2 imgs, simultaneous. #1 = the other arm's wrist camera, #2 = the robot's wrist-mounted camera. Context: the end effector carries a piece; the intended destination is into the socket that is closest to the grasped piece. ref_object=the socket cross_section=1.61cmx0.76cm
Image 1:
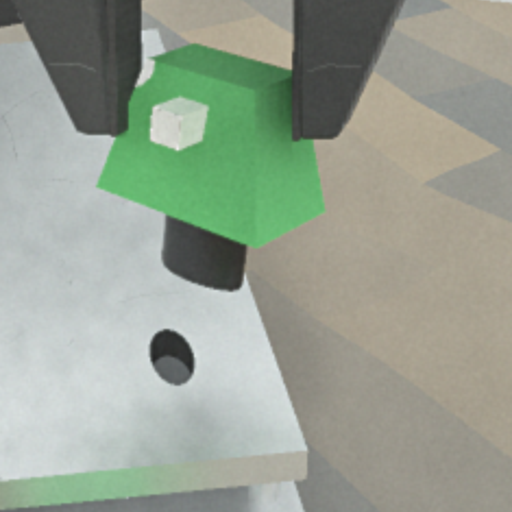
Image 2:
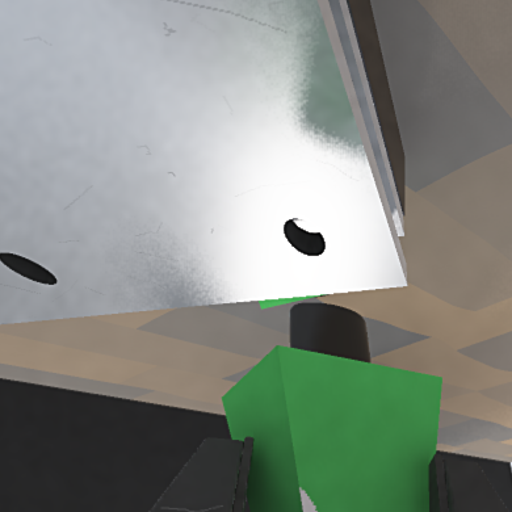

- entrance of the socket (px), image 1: (171, 356)
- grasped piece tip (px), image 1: (201, 274)
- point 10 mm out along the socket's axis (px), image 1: (170, 309)
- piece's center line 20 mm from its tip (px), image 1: (212, 162)
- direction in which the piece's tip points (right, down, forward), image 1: [-0.04, 0.90, 0.44]
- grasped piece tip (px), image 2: (328, 315)
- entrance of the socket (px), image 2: (305, 238)
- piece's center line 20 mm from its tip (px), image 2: (337, 426)
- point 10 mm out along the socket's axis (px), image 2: (302, 284)
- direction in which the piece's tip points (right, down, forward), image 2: [-0.11, -0.74, 0.66]
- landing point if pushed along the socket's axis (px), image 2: (330, 236)
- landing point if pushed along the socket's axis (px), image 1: (201, 354)
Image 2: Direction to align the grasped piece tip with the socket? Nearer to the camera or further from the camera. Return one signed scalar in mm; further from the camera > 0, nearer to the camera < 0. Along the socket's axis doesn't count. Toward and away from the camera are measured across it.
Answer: 1.2
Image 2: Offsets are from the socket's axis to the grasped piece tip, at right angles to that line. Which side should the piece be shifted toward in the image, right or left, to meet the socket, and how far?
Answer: Left, 5.0 mm
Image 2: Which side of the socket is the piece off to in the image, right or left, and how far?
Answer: Right, 5.0 mm
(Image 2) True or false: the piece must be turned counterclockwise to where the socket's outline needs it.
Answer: False
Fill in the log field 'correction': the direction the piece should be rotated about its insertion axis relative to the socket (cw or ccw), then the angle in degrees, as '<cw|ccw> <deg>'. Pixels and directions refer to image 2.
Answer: cw 44
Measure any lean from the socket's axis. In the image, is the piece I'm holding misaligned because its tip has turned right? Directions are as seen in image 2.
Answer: No
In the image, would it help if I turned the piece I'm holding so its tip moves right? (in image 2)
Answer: Yes
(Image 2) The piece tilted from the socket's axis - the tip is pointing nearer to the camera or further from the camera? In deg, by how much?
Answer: 8° further
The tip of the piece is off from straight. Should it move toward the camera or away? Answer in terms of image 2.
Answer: toward
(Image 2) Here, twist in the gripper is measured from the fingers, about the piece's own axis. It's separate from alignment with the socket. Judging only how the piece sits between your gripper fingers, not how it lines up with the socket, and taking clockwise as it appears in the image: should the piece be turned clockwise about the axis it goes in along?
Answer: No
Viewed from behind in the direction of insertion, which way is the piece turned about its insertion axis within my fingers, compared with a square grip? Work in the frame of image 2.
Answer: Clockwise
